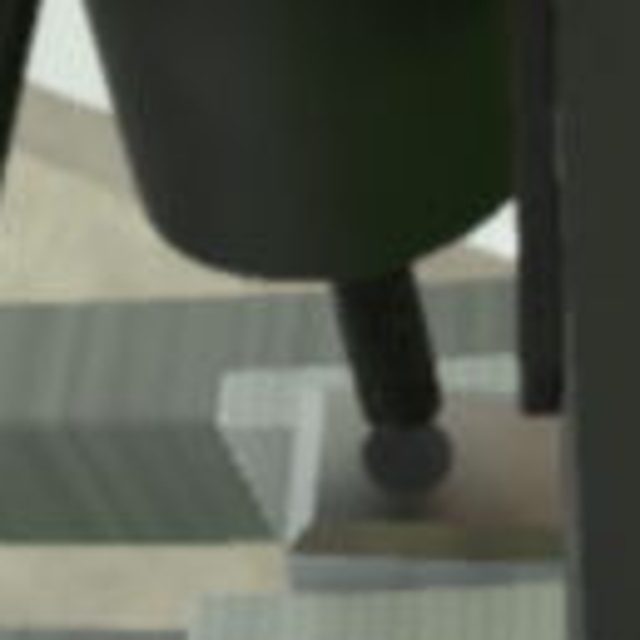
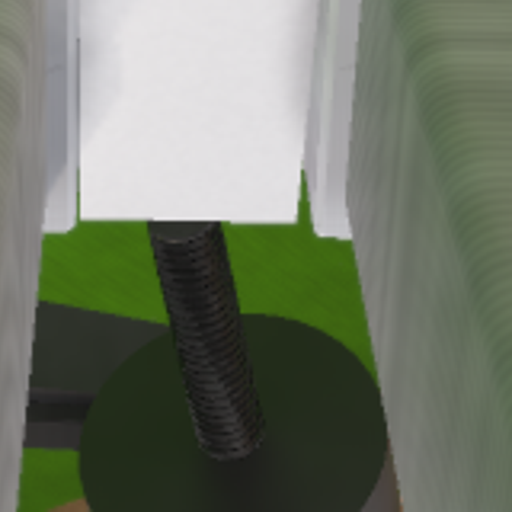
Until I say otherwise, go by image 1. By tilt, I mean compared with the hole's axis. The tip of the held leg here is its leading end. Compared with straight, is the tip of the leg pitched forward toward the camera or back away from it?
The tip is pitched forward toward the camera.
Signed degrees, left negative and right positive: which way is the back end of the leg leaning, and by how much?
-8°
